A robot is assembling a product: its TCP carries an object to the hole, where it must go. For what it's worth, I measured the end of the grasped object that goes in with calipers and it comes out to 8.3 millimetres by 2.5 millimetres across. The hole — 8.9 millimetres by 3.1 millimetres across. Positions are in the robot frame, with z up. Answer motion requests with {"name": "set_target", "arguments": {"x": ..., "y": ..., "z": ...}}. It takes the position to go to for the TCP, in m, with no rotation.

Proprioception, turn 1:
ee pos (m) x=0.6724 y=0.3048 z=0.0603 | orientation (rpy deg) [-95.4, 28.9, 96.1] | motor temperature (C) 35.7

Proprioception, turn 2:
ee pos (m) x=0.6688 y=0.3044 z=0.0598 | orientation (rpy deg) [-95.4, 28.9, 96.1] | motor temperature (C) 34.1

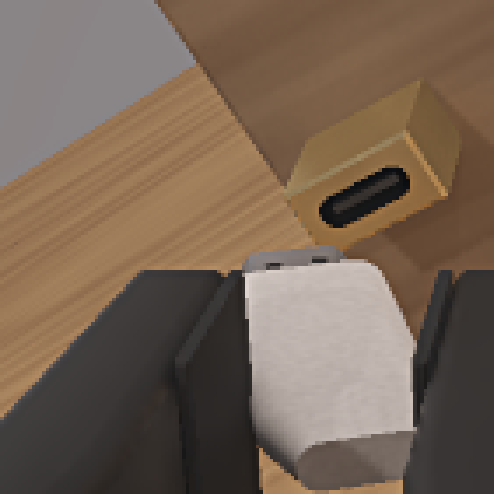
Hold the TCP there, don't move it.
{"name": "set_target", "arguments": {"x": 0.6688, "y": 0.3044, "z": 0.0598}}

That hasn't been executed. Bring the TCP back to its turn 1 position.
{"name": "set_target", "arguments": {"x": 0.6724, "y": 0.3048, "z": 0.0603}}
